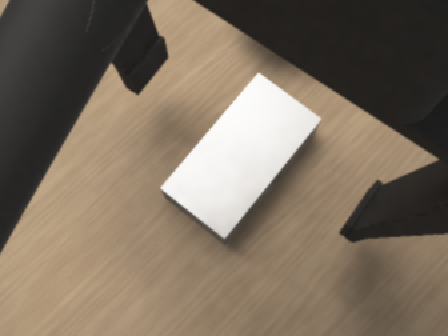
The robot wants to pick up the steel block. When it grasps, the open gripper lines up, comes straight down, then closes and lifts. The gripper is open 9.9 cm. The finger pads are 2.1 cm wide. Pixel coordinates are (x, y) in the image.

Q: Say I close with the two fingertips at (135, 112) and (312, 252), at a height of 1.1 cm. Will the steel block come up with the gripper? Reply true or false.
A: true
